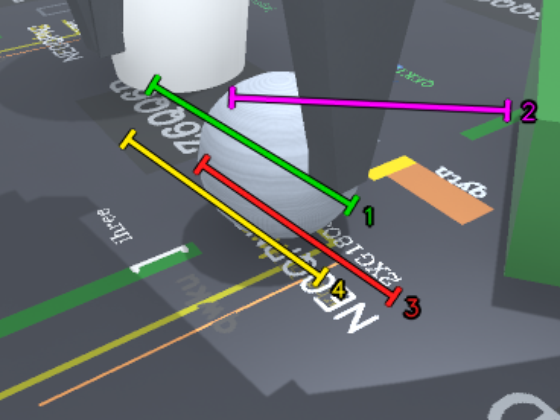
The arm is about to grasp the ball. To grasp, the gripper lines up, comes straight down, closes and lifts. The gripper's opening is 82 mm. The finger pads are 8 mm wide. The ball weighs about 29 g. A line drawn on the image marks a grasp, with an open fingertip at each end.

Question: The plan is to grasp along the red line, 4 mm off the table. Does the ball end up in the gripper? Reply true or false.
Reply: true
